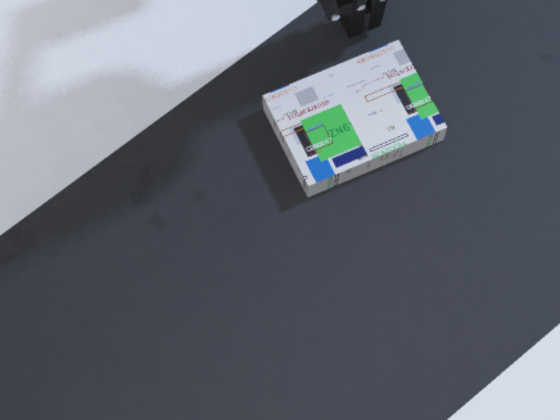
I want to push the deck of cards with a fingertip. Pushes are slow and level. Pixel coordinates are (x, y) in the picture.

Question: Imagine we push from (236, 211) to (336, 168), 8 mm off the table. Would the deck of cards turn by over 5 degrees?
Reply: Yes
